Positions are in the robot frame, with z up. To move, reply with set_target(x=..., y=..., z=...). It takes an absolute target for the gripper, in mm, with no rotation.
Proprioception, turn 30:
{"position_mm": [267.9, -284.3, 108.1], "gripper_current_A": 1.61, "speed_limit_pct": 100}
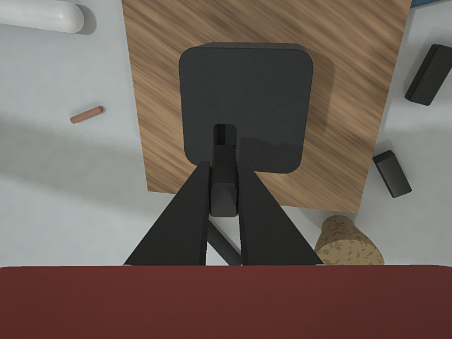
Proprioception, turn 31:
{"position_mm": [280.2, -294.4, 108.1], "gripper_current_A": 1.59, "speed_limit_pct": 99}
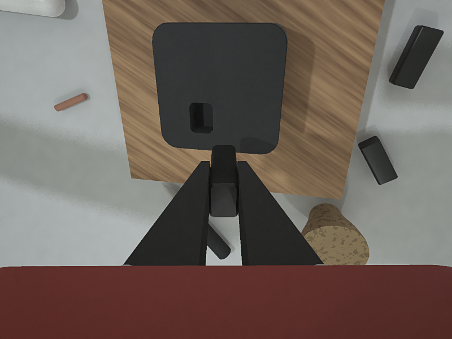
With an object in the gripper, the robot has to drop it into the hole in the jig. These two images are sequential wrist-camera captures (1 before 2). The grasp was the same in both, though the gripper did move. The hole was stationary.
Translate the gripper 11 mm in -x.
set_target(x=269.2, y=-294.4, z=108.1)
